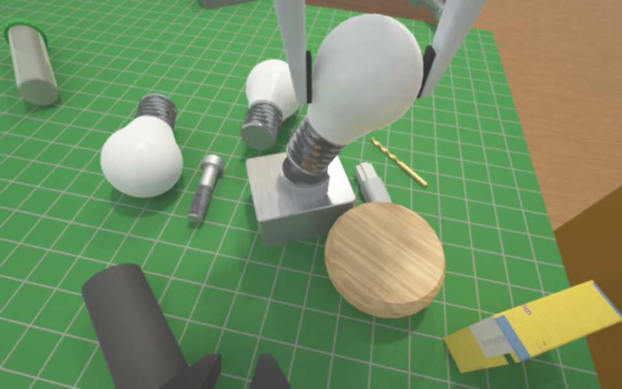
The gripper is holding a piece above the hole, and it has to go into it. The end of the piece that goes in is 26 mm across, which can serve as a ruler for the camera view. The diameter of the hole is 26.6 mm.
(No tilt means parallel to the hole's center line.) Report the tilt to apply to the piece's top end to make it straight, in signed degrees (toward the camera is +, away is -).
+4.1°
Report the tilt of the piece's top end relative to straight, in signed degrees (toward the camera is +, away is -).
-4.1°
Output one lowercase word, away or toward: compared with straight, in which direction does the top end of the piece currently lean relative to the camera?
away
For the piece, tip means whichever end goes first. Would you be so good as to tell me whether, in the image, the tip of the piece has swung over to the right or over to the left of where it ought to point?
It has swung 26.1° over to the left.
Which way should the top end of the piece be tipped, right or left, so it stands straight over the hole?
It should be tipped left.
